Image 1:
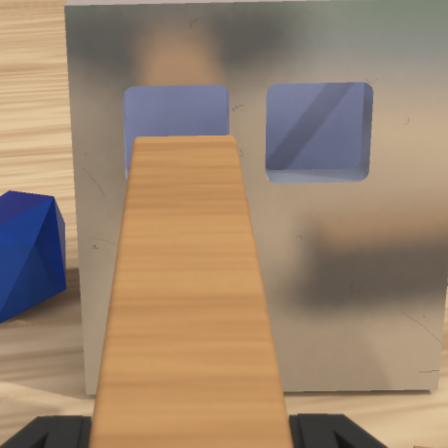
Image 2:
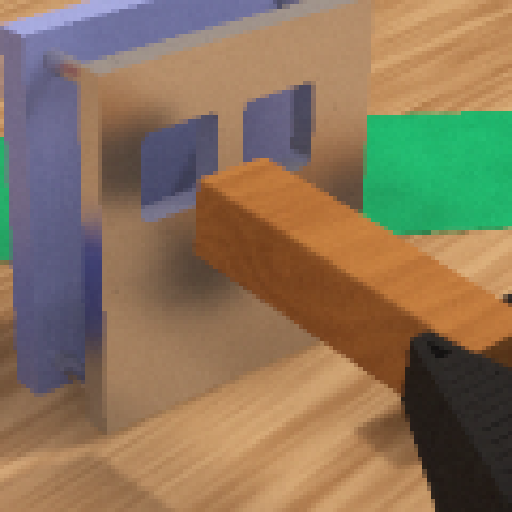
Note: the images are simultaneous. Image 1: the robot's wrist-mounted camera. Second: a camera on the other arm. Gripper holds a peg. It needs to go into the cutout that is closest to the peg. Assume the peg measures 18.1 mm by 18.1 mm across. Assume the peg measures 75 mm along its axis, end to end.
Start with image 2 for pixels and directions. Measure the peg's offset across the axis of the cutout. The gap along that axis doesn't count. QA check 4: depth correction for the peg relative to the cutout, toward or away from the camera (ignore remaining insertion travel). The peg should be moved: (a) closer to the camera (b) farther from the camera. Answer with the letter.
a
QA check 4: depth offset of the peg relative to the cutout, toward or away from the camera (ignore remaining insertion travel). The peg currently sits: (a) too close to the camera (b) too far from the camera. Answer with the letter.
b
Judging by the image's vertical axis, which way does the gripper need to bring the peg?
Up
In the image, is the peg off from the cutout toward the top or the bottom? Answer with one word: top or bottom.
bottom
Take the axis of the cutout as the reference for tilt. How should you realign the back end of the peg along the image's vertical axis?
Tilt it up
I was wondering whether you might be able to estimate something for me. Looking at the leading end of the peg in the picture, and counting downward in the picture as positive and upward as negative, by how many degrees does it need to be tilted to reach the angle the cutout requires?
+3°
